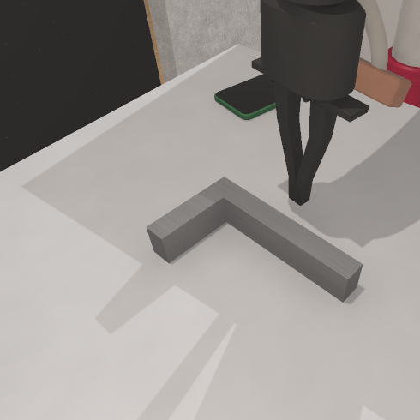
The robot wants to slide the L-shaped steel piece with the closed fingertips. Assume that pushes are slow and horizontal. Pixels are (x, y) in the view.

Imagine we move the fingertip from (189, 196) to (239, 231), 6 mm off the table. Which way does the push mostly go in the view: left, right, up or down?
right

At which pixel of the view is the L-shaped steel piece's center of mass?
(251, 231)

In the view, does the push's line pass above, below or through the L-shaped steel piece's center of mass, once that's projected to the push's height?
Through it

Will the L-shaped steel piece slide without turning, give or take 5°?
Yes
